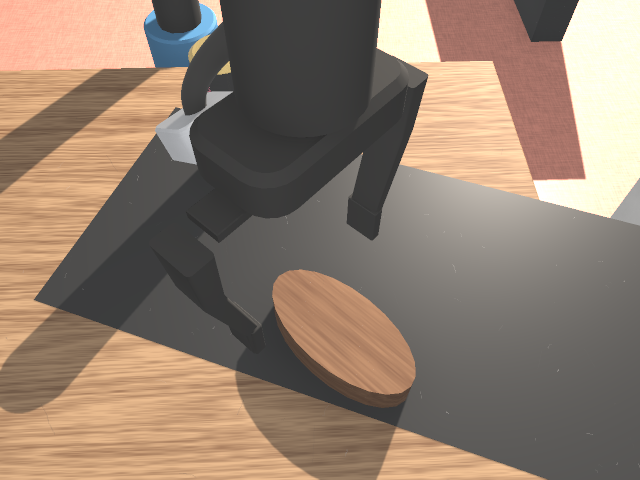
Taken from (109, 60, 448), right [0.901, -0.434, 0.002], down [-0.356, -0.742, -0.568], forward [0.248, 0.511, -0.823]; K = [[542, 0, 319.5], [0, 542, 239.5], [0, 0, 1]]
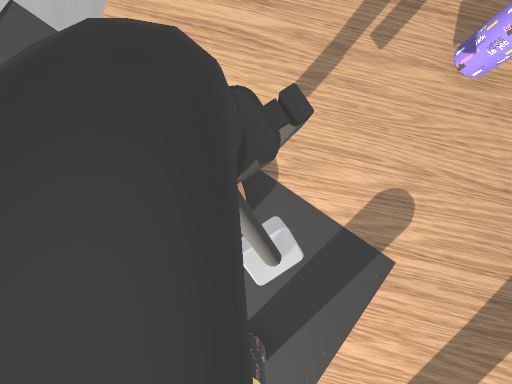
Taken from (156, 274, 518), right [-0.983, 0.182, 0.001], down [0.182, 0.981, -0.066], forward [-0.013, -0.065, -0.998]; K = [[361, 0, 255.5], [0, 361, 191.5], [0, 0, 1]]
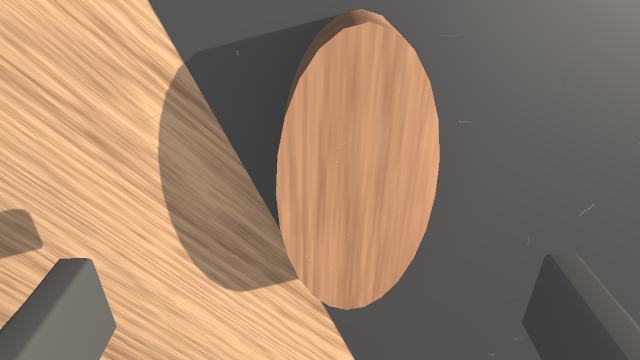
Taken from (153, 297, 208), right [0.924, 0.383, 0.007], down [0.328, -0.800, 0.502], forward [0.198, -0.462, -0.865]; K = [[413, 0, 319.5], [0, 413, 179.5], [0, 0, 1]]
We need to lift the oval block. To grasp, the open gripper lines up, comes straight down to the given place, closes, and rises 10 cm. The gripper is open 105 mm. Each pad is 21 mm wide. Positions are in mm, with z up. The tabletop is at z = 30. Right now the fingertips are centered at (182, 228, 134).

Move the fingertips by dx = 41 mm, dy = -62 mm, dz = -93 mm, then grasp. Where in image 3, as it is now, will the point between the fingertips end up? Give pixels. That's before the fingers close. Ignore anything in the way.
(344, 262)

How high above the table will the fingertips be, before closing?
11 mm

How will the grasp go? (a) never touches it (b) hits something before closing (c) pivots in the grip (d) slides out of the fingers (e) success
e
